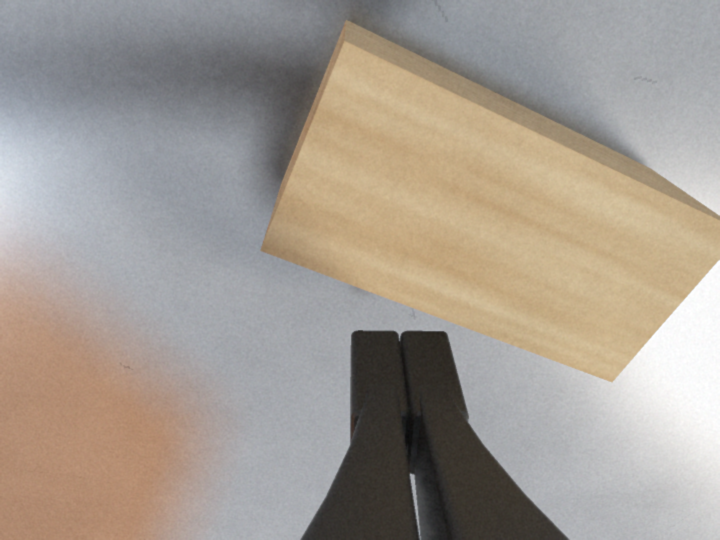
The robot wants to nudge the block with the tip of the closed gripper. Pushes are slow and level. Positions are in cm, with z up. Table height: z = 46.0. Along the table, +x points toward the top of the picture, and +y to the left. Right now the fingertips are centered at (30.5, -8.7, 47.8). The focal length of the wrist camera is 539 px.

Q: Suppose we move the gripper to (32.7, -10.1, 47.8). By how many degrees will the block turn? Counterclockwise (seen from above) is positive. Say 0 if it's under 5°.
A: 23
